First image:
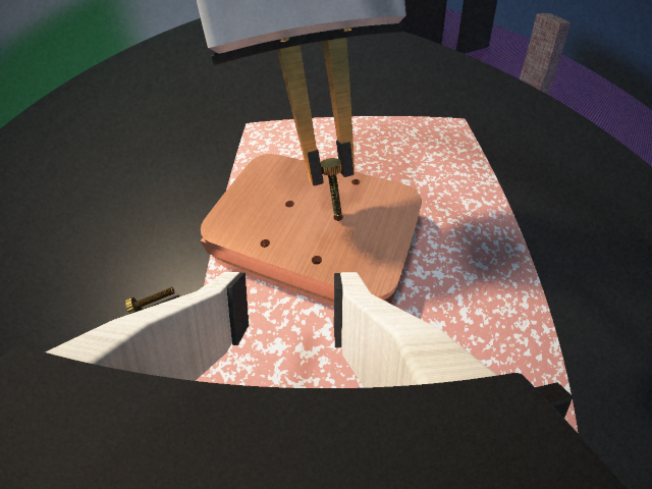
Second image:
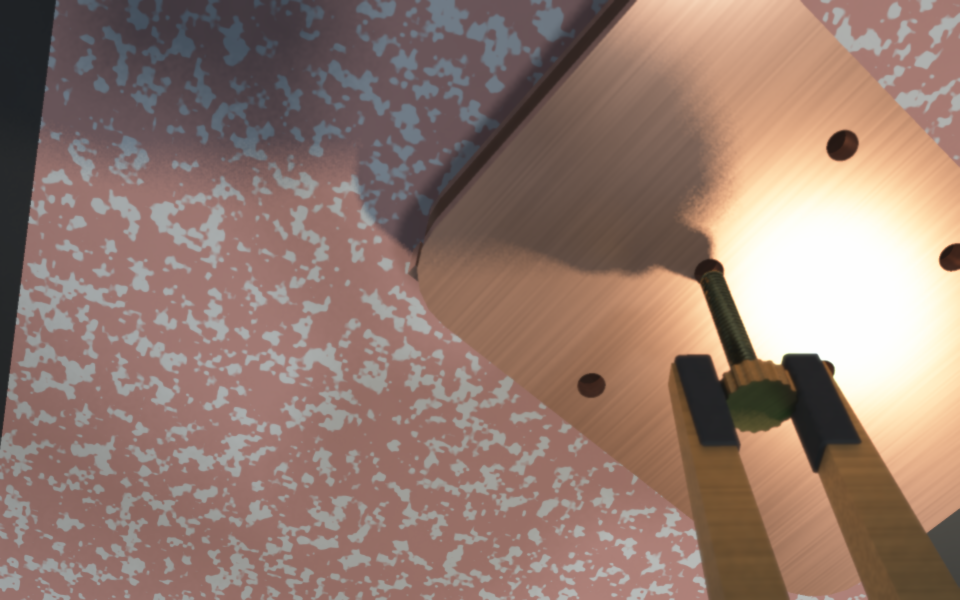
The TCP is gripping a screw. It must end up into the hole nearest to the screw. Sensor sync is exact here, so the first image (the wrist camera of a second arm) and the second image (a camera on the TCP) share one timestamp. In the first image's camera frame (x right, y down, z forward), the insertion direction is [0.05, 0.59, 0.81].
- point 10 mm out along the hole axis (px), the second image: [720, 289]
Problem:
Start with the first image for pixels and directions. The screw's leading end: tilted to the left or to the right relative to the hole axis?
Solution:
right
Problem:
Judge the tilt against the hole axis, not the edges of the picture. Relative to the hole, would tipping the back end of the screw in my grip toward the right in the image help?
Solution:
Yes
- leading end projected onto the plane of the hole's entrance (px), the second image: [709, 275]
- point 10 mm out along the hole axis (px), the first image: [338, 207]
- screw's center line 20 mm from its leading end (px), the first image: [334, 190]
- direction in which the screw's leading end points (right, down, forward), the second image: [0.00, -0.60, 0.80]
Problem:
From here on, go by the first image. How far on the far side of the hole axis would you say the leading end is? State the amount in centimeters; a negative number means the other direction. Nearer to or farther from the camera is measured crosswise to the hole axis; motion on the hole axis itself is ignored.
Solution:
0.07
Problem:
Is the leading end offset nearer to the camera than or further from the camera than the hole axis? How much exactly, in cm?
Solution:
0.07 cm further
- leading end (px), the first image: [337, 213]
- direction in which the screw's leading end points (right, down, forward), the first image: [0.14, 0.75, 0.65]
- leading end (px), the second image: [712, 280]
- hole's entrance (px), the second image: [709, 272]
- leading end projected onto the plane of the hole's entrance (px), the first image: [337, 216]
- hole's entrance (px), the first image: [338, 217]
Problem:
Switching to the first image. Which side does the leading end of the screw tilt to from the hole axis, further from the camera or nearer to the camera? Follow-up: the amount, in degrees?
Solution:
13 degrees nearer
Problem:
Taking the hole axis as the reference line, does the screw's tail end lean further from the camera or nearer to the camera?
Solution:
further
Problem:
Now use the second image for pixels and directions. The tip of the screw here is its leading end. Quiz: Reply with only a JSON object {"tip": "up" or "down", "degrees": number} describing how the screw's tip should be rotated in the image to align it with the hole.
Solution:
{"tip": "down", "degrees": 14}
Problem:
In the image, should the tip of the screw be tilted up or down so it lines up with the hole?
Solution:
down
